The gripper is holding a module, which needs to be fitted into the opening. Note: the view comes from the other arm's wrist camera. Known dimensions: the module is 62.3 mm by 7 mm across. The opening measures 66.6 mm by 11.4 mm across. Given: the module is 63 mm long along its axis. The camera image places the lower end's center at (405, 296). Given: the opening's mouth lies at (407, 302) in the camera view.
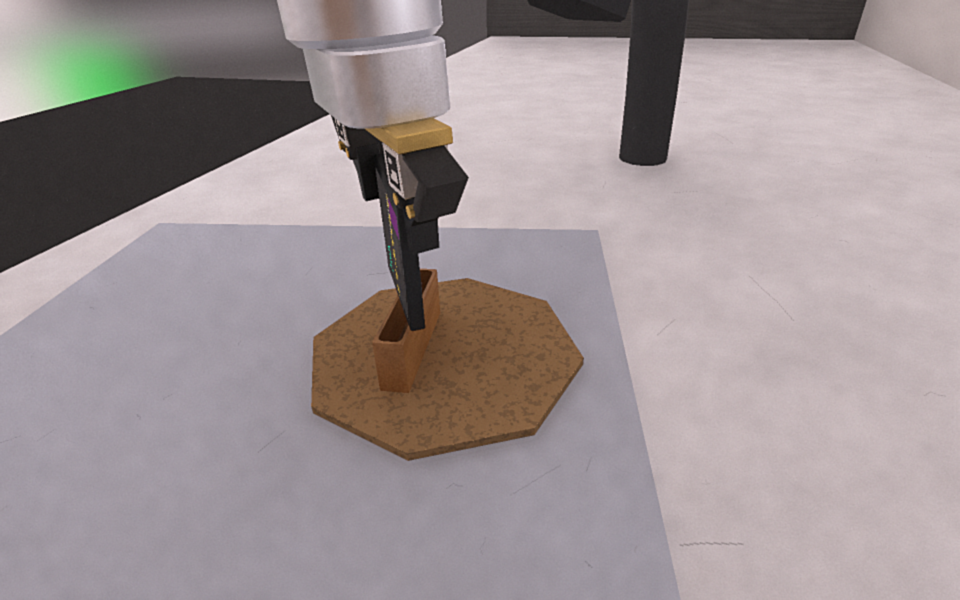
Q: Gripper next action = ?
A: Roll the module 26° clockwise, as seen from its back end. Then push it straight in.

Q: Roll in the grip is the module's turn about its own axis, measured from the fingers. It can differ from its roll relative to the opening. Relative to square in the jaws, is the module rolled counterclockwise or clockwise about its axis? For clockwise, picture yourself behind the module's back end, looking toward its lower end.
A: clockwise
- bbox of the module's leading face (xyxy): [390, 266, 423, 331]
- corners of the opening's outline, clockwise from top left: (413, 269), (433, 270), (400, 342), (376, 340)
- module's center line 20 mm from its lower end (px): (401, 261)
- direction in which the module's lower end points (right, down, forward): [0.02, 0.83, 0.55]

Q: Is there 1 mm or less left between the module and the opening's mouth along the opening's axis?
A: no
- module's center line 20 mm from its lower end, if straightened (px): (401, 260)
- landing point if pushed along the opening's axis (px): (406, 303)
